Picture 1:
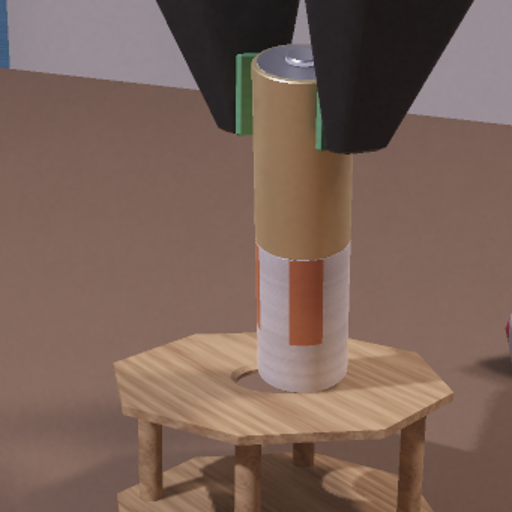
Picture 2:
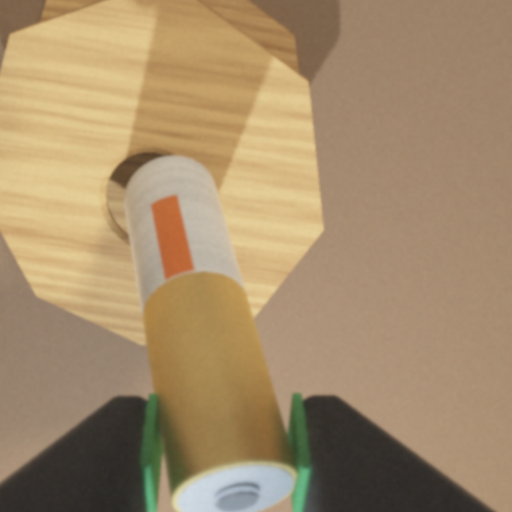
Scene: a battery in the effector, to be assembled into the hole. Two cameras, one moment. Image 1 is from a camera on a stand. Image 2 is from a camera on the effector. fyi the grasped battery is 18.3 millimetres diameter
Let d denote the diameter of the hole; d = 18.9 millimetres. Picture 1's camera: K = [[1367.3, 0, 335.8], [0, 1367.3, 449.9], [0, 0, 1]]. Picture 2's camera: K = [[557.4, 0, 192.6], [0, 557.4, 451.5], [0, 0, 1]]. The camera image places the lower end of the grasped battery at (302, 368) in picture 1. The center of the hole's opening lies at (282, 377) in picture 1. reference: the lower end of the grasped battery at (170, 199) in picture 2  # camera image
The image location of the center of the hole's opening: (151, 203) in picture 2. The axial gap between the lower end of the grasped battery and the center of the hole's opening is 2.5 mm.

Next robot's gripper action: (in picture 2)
Swing the battery's rear end 13.6° left and 9.1° towards the camera, pivoting on its tip. Move the battery 3.5 mm left and 2.8 mm away from the camera. Then slide it straight in.
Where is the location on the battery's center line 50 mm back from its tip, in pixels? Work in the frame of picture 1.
(303, 140)
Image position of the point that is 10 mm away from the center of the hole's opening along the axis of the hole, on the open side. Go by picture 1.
(283, 330)
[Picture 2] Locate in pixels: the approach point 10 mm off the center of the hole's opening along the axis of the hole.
(147, 227)
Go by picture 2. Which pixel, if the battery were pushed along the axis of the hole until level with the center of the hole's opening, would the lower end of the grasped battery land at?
(171, 193)
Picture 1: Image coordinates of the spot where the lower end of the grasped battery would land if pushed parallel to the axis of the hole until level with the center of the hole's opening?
(302, 380)
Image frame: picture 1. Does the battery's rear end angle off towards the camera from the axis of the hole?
yes
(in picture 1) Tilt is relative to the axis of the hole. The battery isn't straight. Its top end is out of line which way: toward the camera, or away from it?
toward
